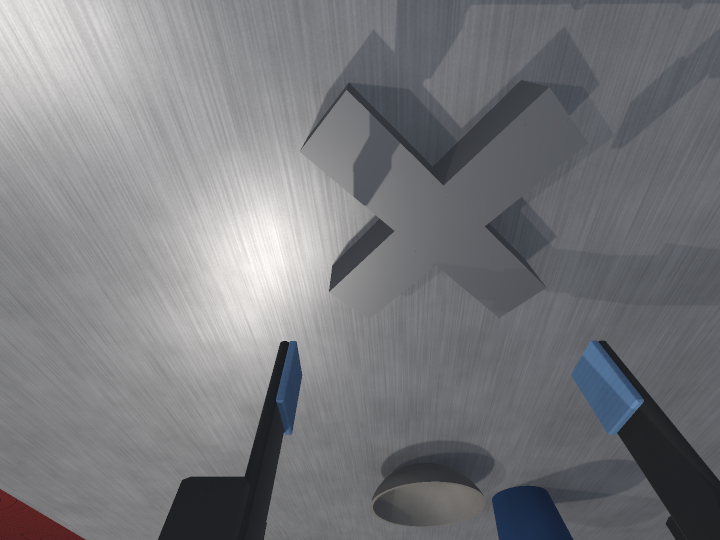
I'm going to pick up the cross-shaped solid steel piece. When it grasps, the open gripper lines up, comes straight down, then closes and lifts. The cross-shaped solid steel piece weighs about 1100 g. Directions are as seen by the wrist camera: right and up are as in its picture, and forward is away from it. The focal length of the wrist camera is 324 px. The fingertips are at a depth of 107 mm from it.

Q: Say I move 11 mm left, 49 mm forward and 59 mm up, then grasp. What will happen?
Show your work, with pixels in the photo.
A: Open fingertips: (296, 207) and (487, 206)
Their height above the table: 5 mm
Way in: a finger hits the cross-shaped solid steel piece at (497, 241).
Answer: A finger hits the cross-shaped solid steel piece on the way in.

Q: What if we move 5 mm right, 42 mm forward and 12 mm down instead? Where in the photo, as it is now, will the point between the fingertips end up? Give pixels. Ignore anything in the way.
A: (427, 359)

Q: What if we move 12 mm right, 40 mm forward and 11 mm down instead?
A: (444, 357)

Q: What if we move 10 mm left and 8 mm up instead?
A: (408, 332)

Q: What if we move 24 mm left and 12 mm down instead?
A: (366, 395)
